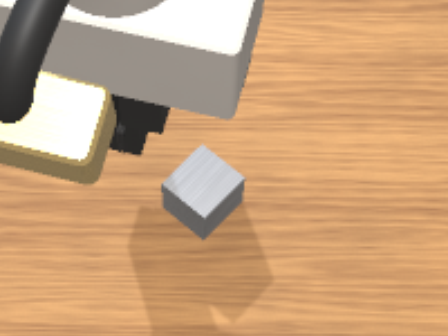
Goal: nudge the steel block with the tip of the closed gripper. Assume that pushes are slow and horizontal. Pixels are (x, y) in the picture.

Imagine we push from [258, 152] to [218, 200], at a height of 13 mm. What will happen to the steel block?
It slides, and turns clockwise by about 45° (seen from above).
